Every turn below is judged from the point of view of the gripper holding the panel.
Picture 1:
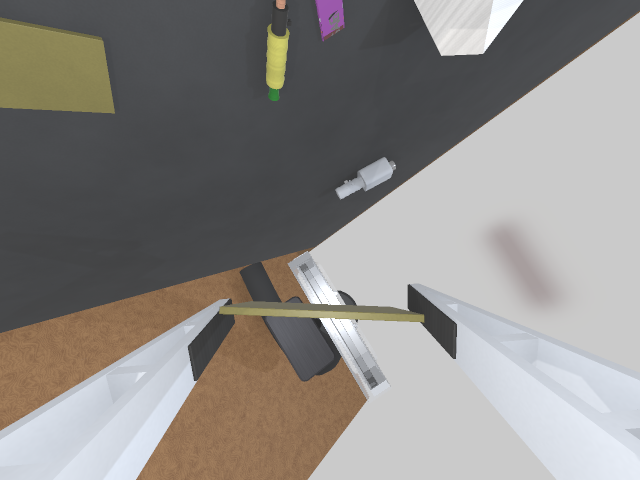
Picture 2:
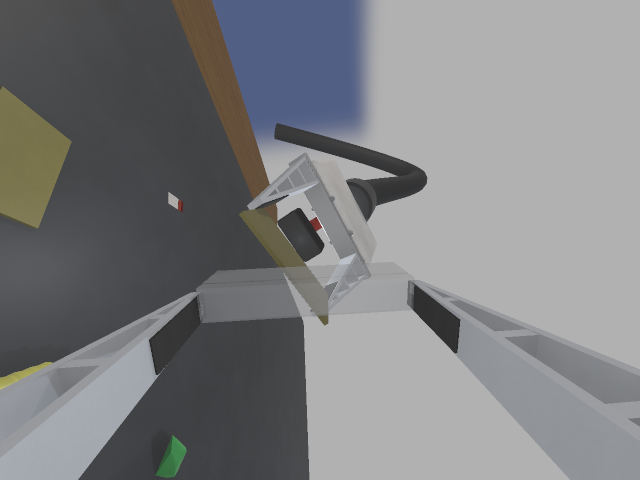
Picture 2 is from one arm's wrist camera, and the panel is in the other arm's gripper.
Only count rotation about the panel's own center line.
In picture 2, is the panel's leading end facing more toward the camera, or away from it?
toward
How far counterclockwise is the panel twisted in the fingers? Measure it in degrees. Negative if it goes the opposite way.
-7
